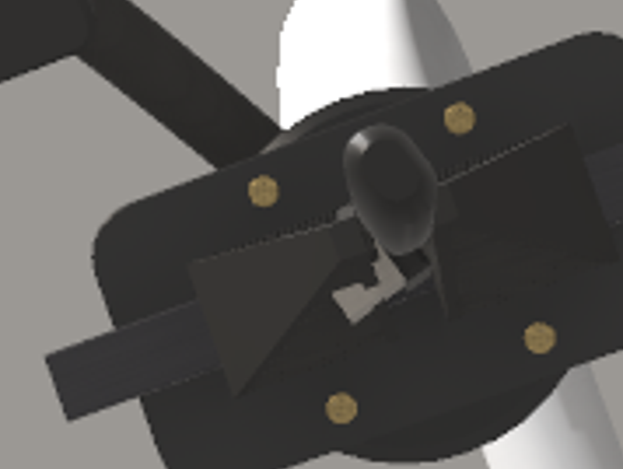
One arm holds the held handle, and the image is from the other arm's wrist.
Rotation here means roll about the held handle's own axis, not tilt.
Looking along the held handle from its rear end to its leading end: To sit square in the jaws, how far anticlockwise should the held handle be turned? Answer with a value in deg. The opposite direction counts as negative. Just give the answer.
+17
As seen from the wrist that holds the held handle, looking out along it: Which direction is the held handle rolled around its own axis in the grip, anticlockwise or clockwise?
clockwise
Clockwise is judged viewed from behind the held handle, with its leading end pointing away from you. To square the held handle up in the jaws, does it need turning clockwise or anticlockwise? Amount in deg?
anticlockwise, 17°
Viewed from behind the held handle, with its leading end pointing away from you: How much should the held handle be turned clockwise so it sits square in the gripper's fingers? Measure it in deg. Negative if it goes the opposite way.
-17
